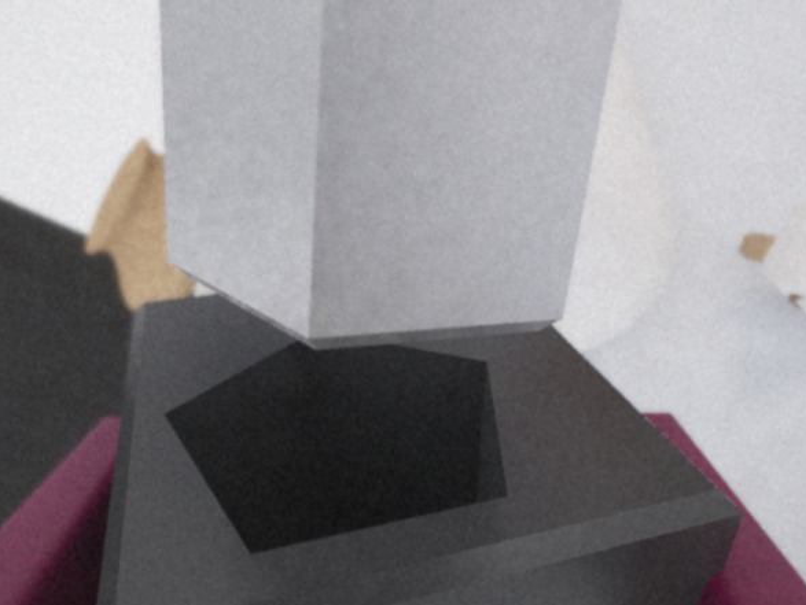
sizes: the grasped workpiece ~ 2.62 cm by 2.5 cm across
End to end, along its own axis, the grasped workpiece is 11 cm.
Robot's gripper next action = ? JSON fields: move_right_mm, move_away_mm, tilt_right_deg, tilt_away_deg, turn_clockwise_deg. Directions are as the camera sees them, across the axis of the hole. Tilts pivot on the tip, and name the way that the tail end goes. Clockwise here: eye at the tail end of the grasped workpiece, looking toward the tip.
{"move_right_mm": -2.2, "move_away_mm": -0.3, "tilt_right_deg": -6, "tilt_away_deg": -9, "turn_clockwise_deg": 8}
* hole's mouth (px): (347, 416)
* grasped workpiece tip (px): (371, 288)
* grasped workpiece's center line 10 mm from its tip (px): (382, 143)
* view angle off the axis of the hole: 53 degrees

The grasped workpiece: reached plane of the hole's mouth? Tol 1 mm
no
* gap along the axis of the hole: 11.0 mm
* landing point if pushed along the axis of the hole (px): (374, 412)
